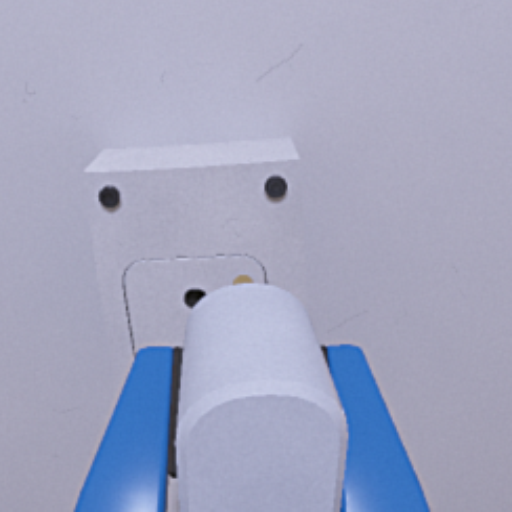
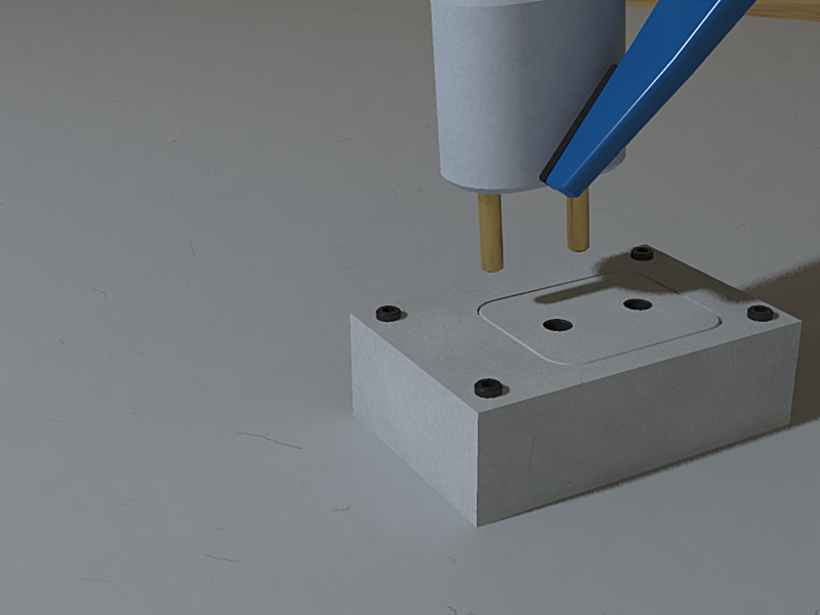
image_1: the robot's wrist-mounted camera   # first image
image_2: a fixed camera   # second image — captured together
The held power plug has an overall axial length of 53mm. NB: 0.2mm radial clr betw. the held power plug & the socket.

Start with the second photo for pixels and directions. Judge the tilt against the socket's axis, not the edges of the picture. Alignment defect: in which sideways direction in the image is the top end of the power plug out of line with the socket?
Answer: Left

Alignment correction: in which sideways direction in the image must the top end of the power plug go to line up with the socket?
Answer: Right

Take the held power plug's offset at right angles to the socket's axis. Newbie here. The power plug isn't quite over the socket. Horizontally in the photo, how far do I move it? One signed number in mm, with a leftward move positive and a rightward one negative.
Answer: -12 mm

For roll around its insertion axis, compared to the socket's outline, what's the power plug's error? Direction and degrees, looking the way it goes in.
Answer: Clockwise 4°

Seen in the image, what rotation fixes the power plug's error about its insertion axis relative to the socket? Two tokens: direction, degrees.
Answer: anticlockwise 4

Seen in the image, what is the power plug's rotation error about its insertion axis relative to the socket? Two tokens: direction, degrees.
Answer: clockwise 4

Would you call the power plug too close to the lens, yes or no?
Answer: No

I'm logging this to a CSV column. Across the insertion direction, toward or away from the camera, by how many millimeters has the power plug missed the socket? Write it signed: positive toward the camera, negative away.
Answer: -4
